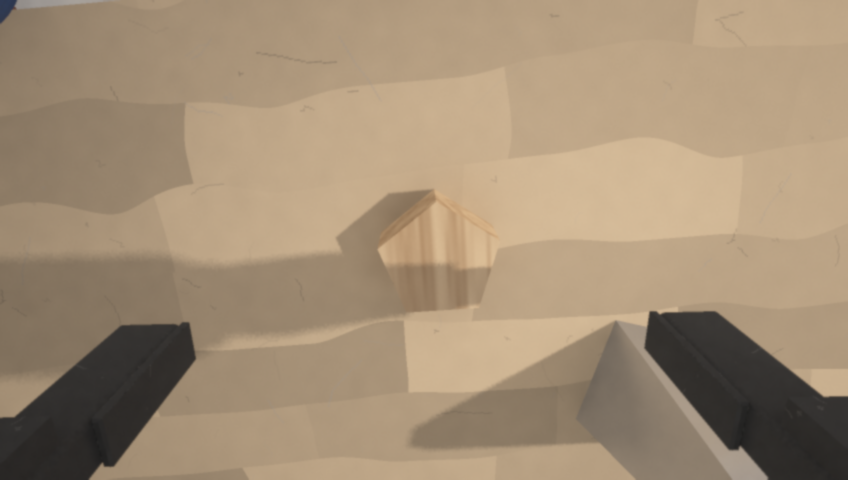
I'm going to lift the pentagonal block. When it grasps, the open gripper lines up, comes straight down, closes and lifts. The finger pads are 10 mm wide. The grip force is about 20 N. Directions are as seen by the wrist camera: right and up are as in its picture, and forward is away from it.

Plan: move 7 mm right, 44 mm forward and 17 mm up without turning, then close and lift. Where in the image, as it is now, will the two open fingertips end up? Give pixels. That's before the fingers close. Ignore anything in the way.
[281, 259] and [607, 252]

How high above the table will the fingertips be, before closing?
9 mm

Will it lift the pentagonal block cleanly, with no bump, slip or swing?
Yes.

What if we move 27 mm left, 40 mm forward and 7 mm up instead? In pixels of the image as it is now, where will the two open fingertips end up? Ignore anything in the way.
[165, 291] and [499, 284]

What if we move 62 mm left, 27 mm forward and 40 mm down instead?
[19, 461] and [385, 451]

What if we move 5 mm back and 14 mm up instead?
[182, 282] and [656, 271]

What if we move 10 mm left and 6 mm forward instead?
[164, 335] and [593, 324]
